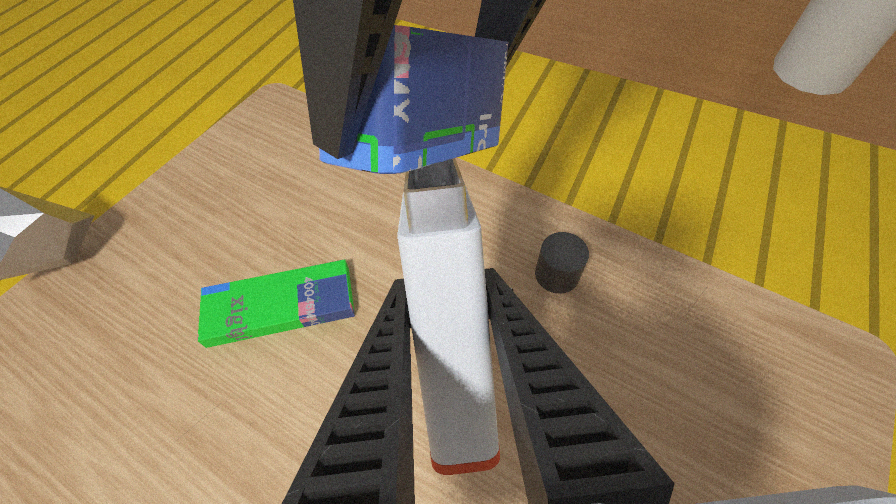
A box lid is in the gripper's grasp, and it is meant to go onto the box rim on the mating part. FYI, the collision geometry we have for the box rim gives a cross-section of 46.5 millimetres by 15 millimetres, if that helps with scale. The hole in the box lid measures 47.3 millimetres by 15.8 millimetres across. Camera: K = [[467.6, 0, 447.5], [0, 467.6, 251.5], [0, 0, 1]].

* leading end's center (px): (421, 151)
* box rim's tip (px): (432, 169)
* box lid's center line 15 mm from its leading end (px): (423, 84)
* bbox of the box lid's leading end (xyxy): [309, 134, 504, 177]
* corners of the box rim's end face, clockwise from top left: (407, 157), (452, 152), (465, 186), (402, 193)
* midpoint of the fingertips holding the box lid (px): (418, 118)
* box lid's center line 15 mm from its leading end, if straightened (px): (412, 84)
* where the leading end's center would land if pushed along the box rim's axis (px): (425, 186)

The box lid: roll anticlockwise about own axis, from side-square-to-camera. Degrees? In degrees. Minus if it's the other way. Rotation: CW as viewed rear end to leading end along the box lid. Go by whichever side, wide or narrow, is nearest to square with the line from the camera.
-32.8

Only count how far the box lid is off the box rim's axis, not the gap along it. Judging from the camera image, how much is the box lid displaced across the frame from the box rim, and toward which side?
2.3 mm toward the left

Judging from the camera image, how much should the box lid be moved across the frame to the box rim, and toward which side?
2.3 mm toward the right

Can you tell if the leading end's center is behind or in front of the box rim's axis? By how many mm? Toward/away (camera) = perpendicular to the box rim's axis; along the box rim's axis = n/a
18.7 mm in front

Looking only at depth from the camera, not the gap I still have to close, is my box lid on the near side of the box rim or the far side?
It's on the near side.

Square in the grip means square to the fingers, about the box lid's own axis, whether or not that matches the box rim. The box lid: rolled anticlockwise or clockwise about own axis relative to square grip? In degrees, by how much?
0.8° clockwise

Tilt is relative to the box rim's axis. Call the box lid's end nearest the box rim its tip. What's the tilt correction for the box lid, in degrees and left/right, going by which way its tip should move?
9.1° right

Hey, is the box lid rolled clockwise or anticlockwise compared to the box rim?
clockwise

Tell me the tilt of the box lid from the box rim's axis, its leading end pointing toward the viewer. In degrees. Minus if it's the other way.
-0.9
